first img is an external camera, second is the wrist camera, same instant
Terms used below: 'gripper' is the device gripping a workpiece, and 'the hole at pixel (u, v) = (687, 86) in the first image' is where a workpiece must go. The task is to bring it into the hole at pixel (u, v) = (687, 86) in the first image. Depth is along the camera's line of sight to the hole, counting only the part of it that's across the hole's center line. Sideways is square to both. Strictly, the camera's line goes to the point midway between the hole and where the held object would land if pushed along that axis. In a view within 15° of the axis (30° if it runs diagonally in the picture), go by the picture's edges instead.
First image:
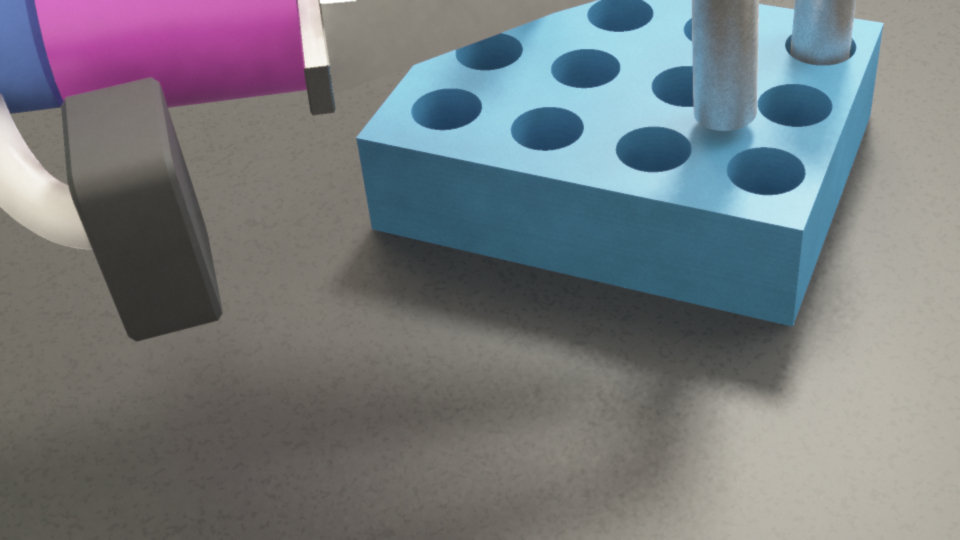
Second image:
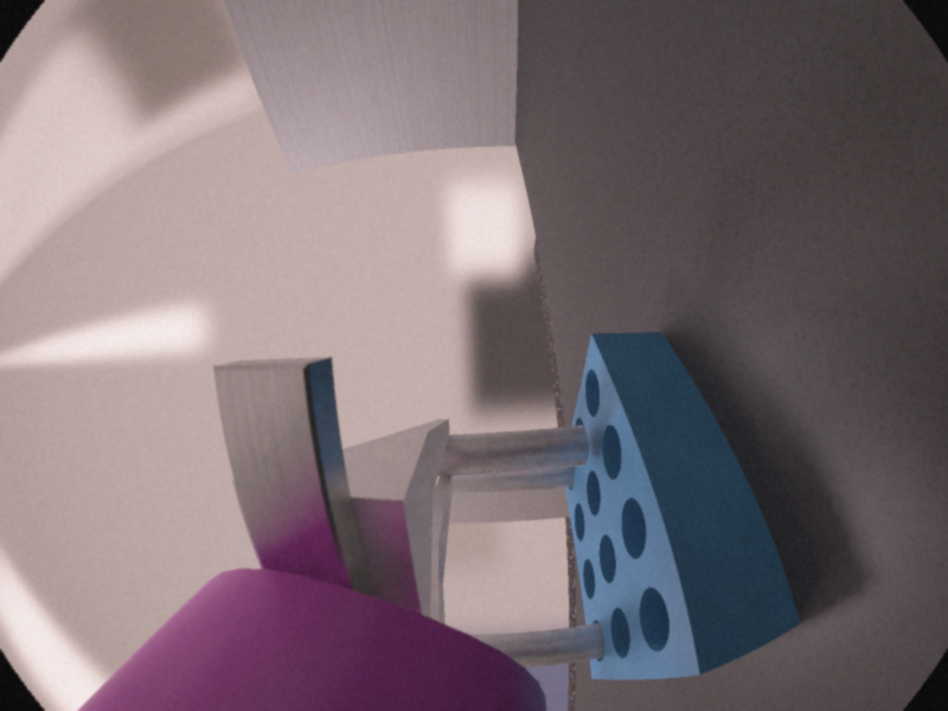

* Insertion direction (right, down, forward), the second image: [1.00, -0.04, -0.03]
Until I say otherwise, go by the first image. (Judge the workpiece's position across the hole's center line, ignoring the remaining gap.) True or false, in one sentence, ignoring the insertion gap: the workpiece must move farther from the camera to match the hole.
True, it must move farther from the camera.
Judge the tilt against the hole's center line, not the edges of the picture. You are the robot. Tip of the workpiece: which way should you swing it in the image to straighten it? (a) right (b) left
b
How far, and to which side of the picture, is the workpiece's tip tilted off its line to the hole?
2° to the right
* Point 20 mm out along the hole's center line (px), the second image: (552, 497)
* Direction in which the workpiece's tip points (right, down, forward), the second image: [1.00, -0.05, 0.01]
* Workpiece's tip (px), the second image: (582, 445)
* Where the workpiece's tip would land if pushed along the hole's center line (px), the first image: (724, 126)
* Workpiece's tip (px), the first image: (725, 111)
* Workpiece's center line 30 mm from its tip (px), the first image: (725, 27)
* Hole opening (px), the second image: (593, 493)
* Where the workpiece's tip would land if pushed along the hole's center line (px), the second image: (593, 444)
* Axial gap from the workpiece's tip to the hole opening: 5.6 mm
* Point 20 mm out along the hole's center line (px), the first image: (689, 32)
